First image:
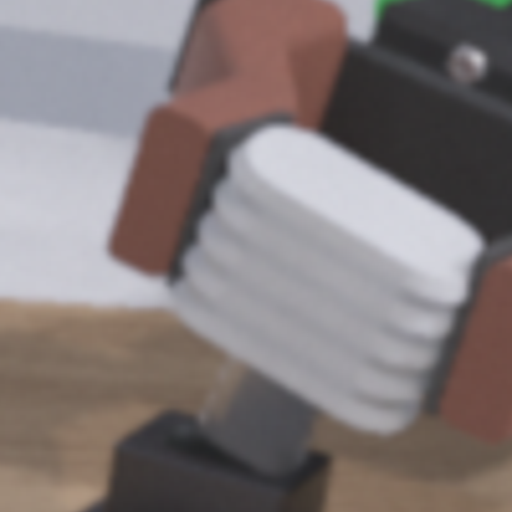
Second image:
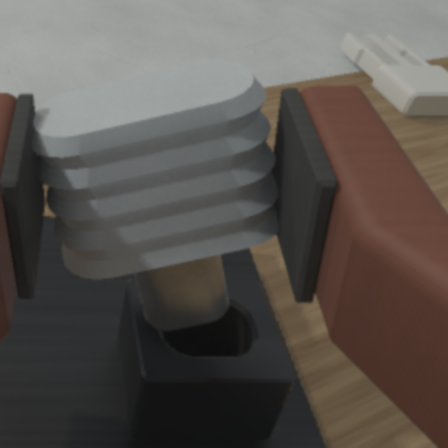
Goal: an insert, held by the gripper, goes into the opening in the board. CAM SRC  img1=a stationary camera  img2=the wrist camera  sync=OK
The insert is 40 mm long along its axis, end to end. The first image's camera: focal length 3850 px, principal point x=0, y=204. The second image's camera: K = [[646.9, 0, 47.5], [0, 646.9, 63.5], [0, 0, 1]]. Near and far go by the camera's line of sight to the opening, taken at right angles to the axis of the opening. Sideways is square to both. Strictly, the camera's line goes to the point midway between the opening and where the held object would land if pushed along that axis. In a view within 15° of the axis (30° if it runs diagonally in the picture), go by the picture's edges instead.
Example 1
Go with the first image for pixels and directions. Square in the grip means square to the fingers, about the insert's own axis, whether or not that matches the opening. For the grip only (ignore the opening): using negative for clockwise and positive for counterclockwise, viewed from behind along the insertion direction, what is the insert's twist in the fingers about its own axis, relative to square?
7°
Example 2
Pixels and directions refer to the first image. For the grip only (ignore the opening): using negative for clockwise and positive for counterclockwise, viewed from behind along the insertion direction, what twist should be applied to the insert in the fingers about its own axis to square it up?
-7°
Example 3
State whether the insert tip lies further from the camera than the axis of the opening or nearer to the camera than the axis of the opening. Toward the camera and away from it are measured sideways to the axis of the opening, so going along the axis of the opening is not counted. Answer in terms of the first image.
Nearer
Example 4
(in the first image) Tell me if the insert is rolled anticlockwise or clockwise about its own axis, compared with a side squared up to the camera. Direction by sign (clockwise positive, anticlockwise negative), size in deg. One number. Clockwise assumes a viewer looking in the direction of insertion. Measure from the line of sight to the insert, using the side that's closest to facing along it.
10
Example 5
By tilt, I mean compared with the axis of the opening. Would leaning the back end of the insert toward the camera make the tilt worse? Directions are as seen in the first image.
Yes
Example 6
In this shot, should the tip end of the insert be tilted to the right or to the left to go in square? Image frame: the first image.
It should be tilted to the right.
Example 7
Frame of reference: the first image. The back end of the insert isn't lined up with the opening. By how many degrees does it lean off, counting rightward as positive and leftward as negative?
+13°
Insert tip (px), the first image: x=249, y=441
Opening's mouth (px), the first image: x=225, y=448
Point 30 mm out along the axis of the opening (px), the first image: x=264, y=231
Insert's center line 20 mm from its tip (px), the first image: x=306, y=323
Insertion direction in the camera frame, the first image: [-0.15, 0.95, 0.27]
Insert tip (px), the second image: x=185, y=306
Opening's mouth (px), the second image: x=206, y=325
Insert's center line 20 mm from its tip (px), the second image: x=164, y=207
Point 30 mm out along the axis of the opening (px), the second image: x=246, y=192
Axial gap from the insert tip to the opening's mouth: 2.5 mm
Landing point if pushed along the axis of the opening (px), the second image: x=183, y=316
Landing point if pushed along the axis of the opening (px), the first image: x=246, y=459
